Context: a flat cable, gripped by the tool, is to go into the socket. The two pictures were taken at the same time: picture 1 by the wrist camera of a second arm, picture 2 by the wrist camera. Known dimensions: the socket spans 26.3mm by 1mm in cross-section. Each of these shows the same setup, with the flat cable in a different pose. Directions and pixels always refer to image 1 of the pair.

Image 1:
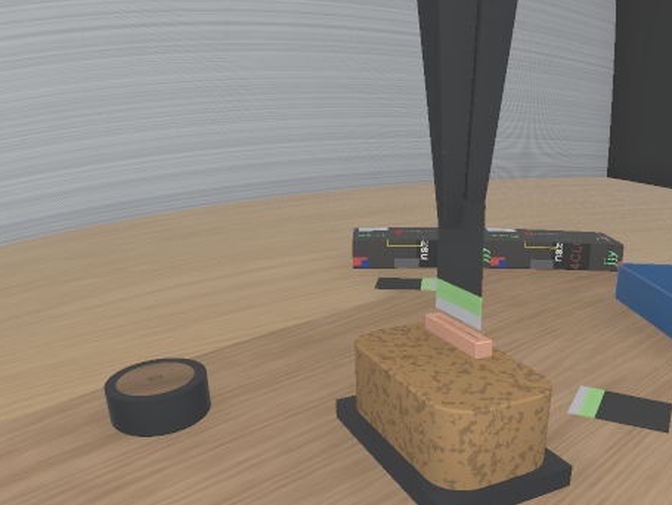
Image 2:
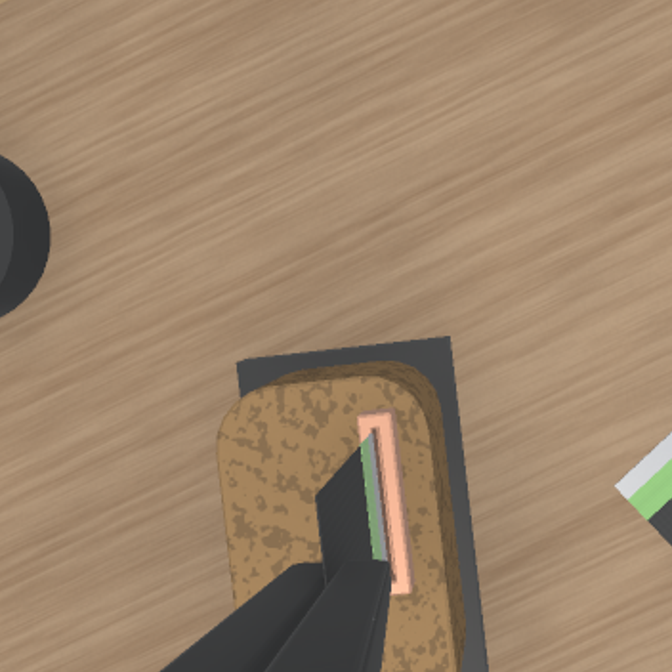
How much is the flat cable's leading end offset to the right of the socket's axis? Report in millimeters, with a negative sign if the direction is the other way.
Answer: 0

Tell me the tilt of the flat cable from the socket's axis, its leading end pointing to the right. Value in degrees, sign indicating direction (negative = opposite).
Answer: 0

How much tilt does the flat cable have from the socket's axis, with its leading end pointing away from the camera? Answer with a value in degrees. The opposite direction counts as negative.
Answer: 0
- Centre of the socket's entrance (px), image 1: (457, 326)

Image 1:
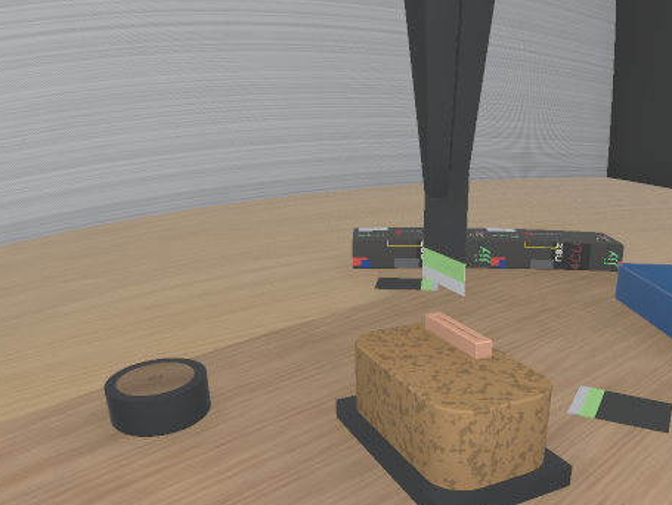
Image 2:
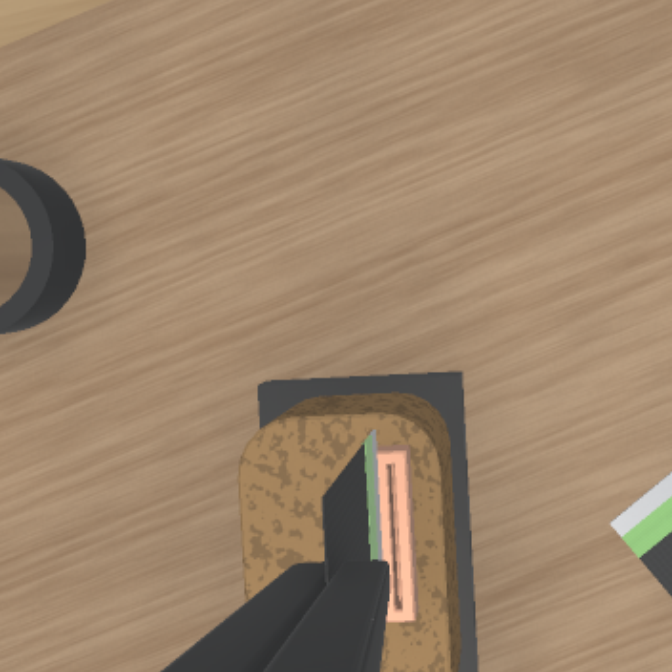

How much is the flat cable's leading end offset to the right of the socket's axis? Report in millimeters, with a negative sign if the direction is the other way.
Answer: -5

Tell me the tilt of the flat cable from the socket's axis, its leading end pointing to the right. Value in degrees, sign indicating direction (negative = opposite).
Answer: 0

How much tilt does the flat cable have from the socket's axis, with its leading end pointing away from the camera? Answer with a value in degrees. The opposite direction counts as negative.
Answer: 0
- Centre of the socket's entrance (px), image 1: (457, 326)
